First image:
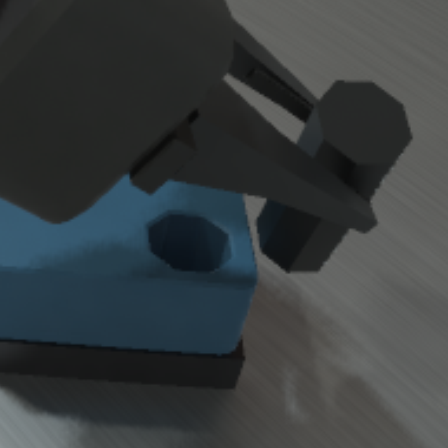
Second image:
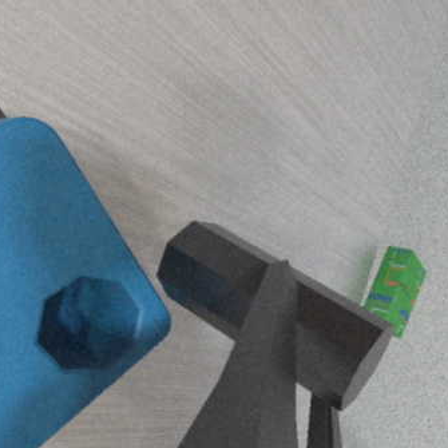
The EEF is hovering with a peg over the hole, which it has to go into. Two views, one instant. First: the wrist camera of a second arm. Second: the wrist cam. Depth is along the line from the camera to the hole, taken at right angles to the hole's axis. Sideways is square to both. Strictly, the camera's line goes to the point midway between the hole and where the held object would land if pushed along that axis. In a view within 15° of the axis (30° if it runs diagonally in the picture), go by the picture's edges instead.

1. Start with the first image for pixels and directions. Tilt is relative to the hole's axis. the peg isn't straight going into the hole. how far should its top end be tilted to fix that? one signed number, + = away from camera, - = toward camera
+21°

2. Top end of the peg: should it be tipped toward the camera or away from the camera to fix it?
away

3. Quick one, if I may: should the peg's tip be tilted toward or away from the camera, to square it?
Toward

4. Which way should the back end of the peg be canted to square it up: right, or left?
It should be canted left.

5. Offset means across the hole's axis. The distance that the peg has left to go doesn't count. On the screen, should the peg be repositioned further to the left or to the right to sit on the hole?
It should be repositioned further to the left.
